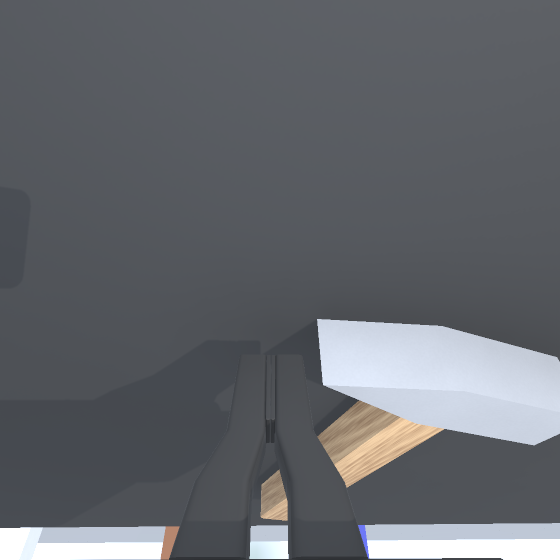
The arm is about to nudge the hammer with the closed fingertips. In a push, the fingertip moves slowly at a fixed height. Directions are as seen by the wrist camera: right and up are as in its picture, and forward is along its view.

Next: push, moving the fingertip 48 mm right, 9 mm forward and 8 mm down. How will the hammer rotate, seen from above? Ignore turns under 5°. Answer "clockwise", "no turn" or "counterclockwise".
clockwise

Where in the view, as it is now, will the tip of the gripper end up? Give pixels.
[413, 385]

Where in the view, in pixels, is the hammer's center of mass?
[446, 393]

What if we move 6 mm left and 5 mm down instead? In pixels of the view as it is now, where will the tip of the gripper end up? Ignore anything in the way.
[253, 383]

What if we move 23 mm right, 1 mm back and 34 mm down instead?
[344, 476]

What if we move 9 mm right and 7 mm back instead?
[301, 374]

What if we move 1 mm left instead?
[268, 368]

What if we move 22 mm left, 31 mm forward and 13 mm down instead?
[216, 384]

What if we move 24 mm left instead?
[196, 368]
